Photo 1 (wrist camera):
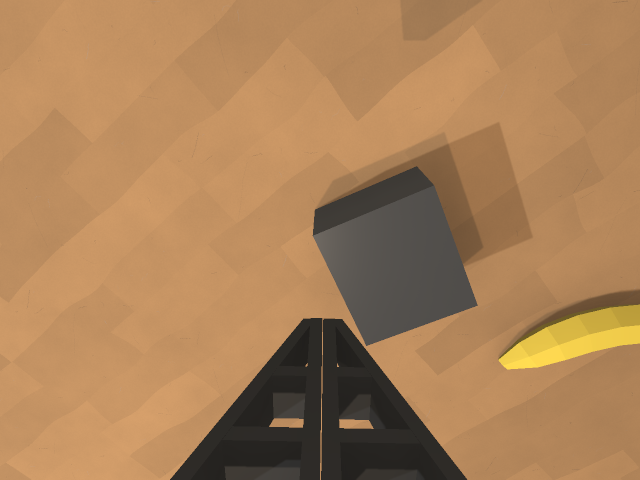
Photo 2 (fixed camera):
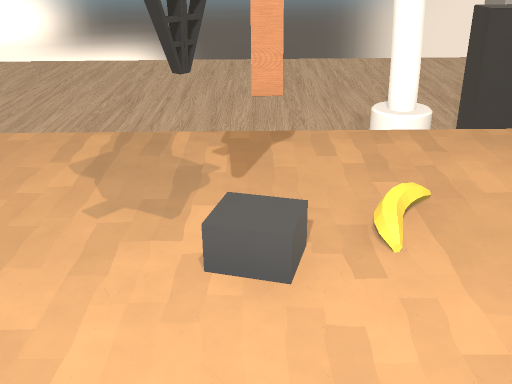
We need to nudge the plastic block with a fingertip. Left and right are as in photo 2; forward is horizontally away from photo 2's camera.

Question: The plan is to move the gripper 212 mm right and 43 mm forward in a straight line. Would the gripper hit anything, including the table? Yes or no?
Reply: No
